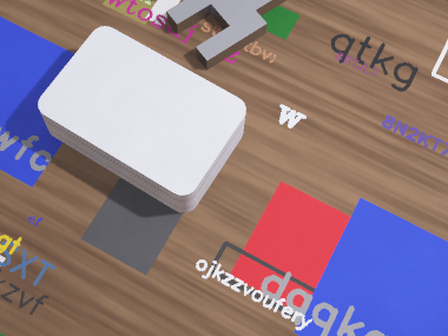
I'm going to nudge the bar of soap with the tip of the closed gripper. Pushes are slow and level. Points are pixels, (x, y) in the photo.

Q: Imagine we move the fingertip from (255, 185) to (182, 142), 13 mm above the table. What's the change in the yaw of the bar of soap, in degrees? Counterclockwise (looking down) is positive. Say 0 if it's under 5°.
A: 0

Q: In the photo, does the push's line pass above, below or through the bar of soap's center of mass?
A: Through it

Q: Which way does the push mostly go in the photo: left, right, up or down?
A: left
